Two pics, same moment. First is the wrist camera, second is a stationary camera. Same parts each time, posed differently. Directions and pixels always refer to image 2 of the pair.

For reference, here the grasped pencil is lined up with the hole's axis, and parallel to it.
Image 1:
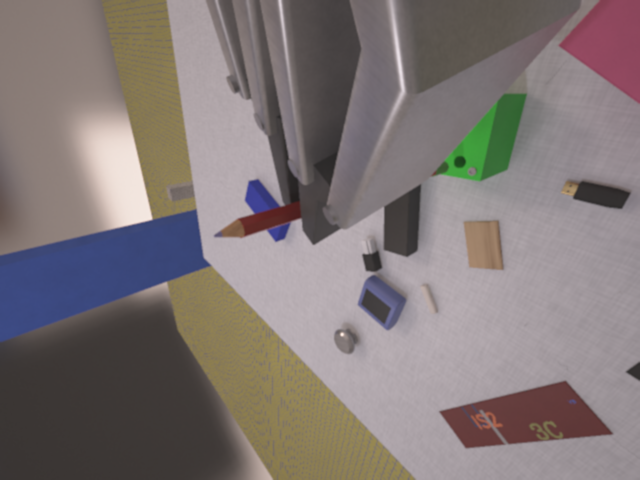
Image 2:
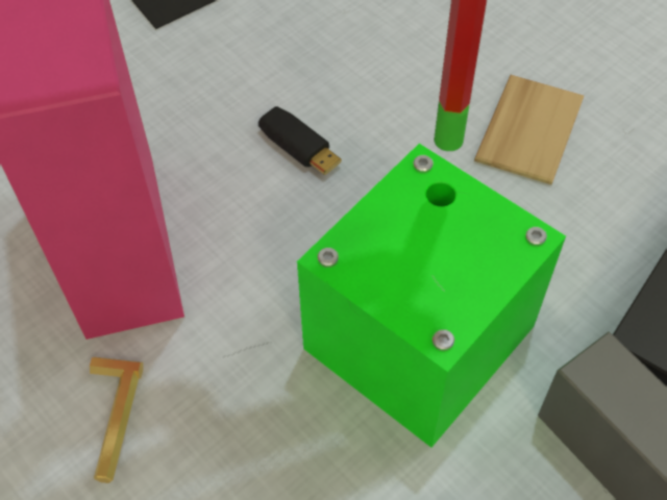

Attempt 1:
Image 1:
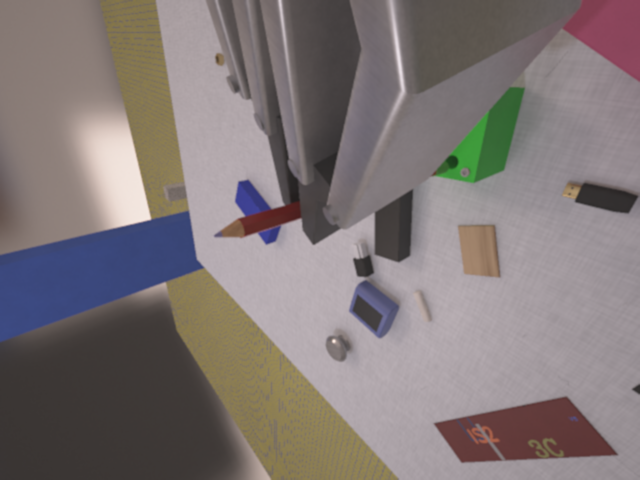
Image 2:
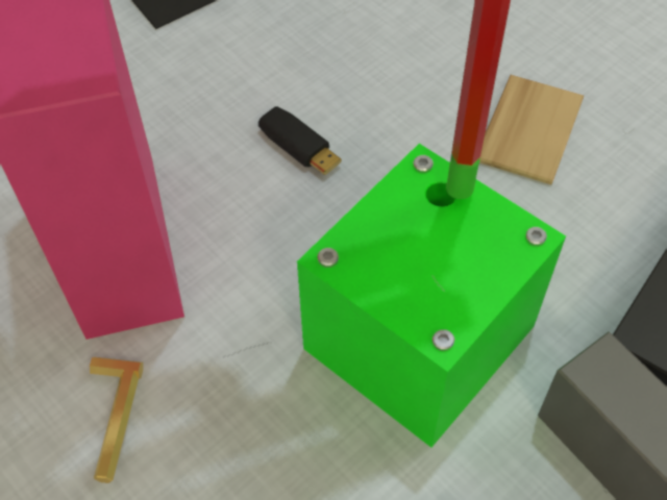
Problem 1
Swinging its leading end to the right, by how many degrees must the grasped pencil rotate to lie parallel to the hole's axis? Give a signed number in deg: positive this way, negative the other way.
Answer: 0.0
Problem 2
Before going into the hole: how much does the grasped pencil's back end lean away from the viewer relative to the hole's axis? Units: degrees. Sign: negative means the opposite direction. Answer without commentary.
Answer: 0.0
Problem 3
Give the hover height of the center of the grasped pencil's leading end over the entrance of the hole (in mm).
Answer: 1.6

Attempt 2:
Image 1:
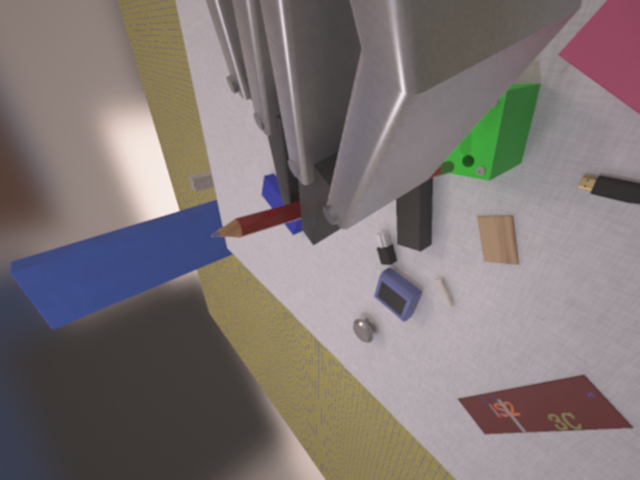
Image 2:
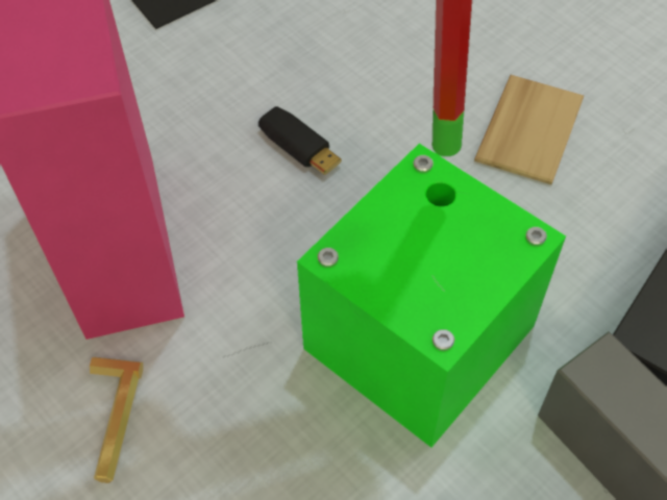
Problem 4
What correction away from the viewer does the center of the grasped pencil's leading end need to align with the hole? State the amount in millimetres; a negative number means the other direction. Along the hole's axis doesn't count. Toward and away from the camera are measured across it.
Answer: 1.4
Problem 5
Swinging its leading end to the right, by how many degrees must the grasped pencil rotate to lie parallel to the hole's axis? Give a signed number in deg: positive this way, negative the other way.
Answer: -3.2
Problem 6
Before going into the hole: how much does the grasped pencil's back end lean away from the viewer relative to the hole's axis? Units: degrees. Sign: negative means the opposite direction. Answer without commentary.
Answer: -3.7
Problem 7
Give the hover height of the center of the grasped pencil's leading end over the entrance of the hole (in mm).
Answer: 20.6
